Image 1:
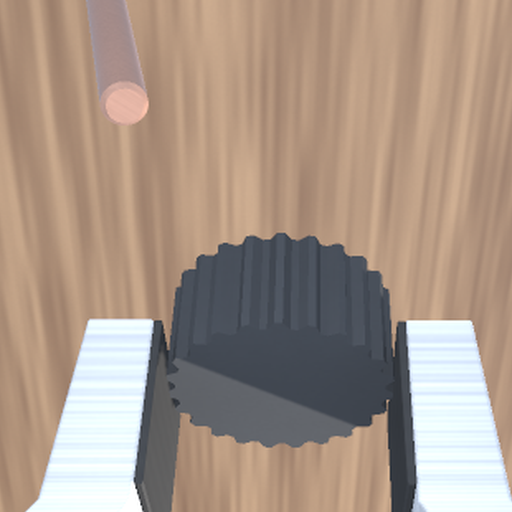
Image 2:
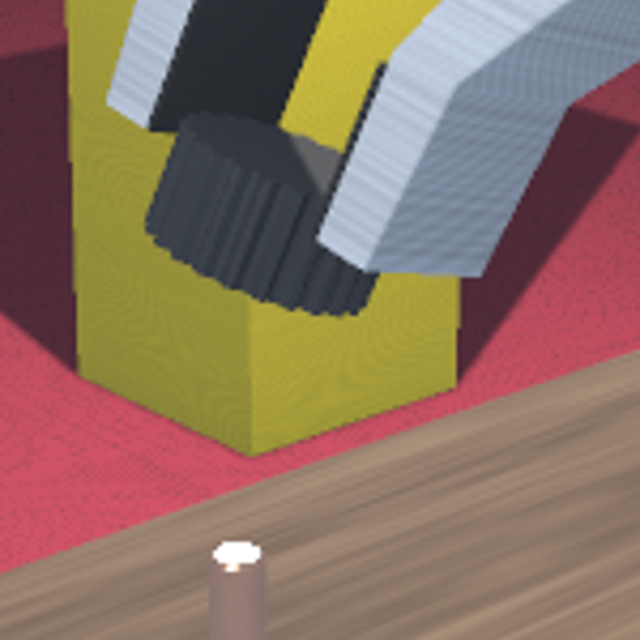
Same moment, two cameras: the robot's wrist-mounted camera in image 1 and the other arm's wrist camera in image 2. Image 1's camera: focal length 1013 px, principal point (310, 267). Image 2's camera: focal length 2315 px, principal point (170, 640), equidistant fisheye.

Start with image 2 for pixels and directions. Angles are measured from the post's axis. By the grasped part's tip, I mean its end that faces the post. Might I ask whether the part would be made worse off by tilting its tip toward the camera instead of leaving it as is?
Yes
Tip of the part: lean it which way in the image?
Right
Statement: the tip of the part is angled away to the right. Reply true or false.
false
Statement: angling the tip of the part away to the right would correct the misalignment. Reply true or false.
true
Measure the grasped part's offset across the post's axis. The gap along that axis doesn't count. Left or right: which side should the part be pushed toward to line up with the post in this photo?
left
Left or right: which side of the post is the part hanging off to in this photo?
right
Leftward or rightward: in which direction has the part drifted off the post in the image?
Rightward
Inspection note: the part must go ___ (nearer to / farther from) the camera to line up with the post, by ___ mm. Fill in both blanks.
Nearer to, 25.3 mm
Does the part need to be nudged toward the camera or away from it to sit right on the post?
Toward it
